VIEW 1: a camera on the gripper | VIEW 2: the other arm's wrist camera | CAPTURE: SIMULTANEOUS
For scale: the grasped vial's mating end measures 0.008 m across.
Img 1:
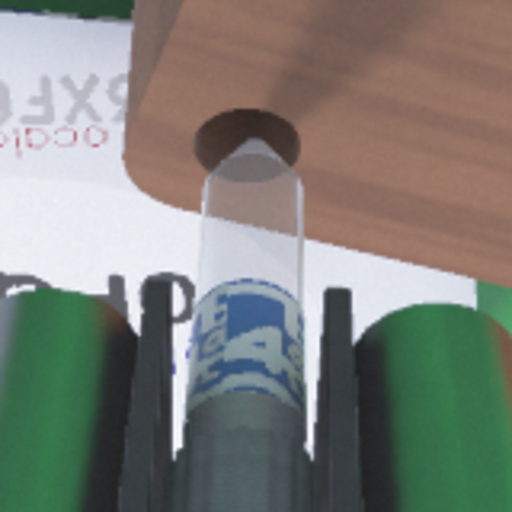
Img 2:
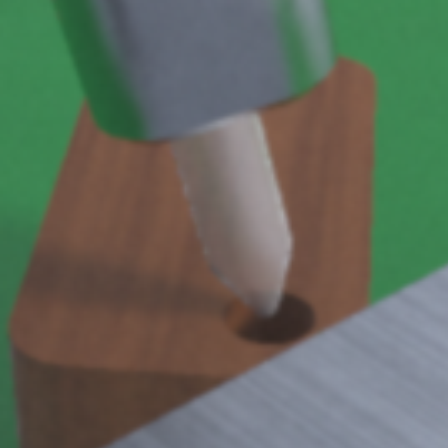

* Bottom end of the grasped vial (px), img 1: [254, 148]
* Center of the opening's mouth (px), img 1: [247, 146]
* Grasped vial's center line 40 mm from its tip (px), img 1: [242, 483]
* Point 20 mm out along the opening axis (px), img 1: [245, 338]
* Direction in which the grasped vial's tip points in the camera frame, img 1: [-0.02, -0.59, 0.80]
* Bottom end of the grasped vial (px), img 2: [266, 309]
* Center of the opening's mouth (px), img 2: [269, 316]
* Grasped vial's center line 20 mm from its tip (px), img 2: [216, 138]
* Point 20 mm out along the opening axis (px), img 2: [276, 131]
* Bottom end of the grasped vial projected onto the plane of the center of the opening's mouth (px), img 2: [265, 313]
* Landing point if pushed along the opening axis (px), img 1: [255, 145]
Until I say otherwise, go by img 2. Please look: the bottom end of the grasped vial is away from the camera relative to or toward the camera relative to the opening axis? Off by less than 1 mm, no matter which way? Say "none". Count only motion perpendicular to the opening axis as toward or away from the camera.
none
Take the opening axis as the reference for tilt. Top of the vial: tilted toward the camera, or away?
Toward
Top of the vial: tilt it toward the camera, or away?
Away
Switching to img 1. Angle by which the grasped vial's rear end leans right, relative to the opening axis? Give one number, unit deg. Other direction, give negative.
-1
